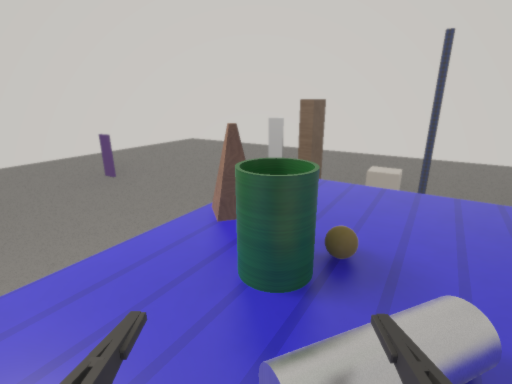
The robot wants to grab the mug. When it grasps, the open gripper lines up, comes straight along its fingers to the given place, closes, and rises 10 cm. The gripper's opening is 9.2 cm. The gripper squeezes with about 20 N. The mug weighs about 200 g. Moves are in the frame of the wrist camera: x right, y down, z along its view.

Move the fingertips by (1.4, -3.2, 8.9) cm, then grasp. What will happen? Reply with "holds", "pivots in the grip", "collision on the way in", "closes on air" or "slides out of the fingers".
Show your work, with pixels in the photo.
Open fingertips: (213, 219) and (341, 219)
Their height above the table: 6.8 cm
Way in: clear.
Between the pads: nothing. They close 0.7 cm short of it.
Answer: closes on air

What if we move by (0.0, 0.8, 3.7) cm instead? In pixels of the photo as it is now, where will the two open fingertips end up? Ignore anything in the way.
(172, 301) and (343, 303)

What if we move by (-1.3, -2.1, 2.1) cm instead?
(136, 254) and (326, 256)

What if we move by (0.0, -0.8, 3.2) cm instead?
(169, 273) and (346, 275)
